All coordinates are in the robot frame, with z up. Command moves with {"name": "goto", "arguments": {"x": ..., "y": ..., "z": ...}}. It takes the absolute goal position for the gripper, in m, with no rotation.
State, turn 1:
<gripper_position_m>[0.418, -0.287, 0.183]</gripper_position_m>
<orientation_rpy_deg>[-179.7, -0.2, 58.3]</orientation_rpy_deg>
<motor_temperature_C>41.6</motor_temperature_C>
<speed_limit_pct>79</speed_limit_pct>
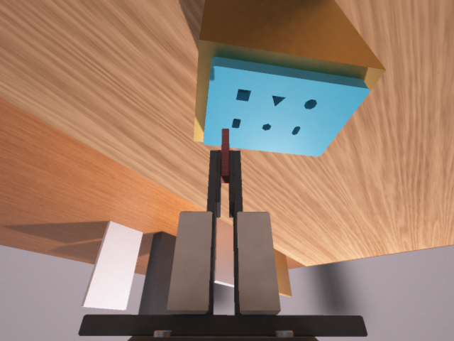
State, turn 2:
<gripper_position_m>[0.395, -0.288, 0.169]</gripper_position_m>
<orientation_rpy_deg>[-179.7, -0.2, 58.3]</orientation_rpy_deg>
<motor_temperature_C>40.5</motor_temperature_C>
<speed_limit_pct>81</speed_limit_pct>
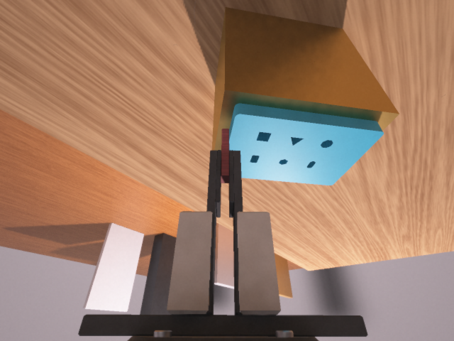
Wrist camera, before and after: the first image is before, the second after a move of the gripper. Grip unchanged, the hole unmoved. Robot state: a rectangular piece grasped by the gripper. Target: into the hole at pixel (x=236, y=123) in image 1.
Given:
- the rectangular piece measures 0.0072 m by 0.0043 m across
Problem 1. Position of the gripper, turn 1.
[0.418, -0.287, 0.183]
